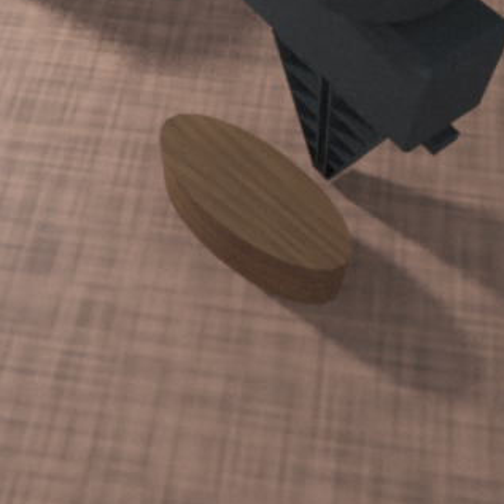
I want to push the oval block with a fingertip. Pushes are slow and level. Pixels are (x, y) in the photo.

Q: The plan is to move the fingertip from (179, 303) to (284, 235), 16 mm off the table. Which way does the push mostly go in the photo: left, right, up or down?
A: right

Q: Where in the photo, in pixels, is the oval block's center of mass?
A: (250, 207)

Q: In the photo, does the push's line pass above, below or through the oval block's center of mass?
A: Below it

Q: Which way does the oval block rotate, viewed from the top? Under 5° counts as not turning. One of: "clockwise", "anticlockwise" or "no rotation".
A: anticlockwise
